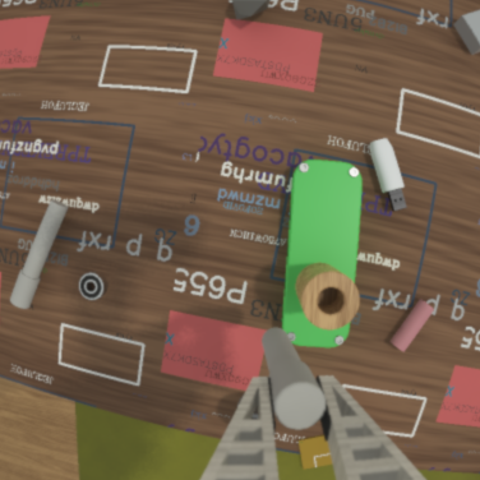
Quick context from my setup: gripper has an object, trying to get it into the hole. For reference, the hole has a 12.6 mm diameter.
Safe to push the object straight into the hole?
No. Tilt the object's back end 5 degrees left, pivoting on its tip. Shift the object 25.1 mm right and 18.6 mm up in the image. Then guide it straight in.
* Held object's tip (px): (275, 340)
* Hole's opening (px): (331, 301)
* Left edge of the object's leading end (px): (261, 340)
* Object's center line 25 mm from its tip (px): (281, 356)
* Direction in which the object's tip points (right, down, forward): [0.02, -0.13, 0.99]
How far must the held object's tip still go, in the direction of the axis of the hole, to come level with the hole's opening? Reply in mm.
Can't tell exactly when looking along the axis: about 0 to 14 mm. A look from the side would help.
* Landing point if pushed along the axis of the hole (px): (275, 339)
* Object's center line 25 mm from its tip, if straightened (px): (275, 357)
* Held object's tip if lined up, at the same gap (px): (331, 301)
